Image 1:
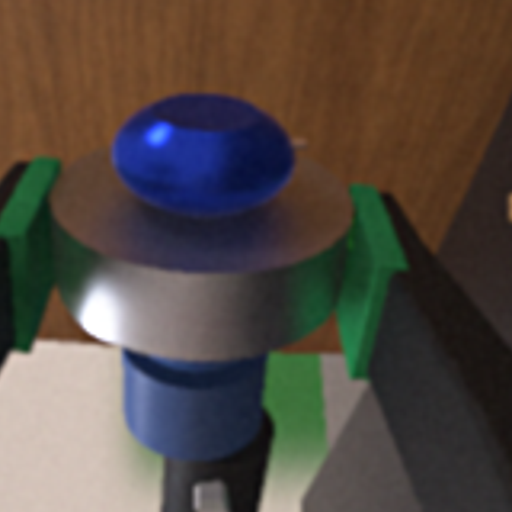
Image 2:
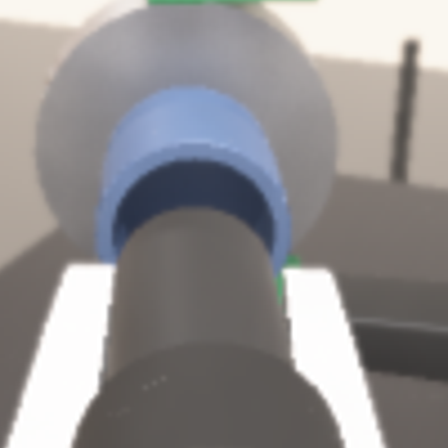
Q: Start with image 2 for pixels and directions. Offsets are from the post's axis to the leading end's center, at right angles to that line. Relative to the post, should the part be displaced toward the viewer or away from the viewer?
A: Away from the viewer
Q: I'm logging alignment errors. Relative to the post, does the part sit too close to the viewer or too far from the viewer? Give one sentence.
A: It sits too close to the viewer.
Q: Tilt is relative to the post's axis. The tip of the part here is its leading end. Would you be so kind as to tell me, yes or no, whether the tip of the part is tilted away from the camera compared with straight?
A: Yes
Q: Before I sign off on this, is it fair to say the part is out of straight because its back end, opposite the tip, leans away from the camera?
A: No
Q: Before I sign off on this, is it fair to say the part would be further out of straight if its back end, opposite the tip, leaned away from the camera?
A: No
